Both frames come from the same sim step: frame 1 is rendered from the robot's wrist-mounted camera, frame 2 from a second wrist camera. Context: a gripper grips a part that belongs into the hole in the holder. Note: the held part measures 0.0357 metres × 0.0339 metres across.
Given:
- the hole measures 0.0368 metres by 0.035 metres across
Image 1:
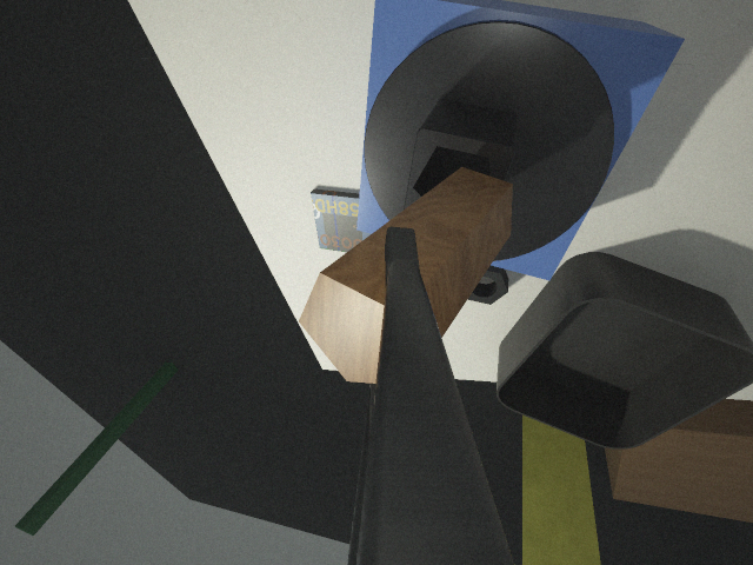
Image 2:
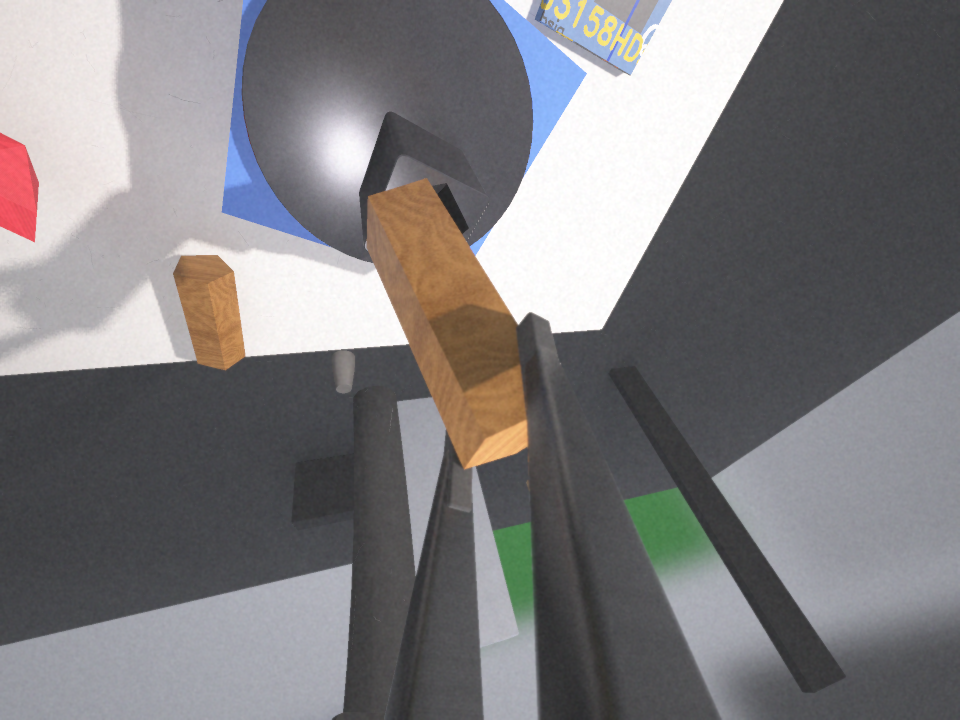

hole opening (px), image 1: (453, 185)
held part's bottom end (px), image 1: (475, 208)
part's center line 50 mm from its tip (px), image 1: (427, 259)
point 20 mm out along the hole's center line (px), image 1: (447, 205)
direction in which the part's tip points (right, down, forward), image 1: [0.52, -0.49, 0.70]
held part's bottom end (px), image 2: (406, 221)
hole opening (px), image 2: (426, 224)
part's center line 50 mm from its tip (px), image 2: (457, 316)
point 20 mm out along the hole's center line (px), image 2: (434, 250)
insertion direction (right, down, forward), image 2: [-0.25, -0.75, 0.62]
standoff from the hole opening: 11.3 mm
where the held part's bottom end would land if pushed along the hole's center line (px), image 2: (402, 207)
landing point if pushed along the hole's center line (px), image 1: (478, 196)
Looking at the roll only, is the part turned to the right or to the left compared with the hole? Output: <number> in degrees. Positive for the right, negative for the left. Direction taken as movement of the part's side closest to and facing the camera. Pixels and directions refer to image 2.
0
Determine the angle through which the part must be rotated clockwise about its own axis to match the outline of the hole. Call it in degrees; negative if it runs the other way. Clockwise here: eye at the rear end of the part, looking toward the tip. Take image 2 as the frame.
0
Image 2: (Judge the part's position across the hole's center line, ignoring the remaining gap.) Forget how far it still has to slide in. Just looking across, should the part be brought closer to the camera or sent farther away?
farther away
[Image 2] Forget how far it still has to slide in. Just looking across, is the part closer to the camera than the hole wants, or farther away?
closer
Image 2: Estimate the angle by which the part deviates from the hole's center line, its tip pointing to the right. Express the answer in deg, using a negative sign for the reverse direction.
-10
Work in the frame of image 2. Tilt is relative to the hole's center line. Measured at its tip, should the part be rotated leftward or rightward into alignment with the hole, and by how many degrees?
Rightward, 10°
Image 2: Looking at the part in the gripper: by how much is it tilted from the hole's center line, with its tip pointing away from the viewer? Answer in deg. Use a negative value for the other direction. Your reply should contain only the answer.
-12
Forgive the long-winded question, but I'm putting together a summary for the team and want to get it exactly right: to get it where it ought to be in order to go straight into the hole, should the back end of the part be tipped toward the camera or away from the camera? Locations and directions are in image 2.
Toward
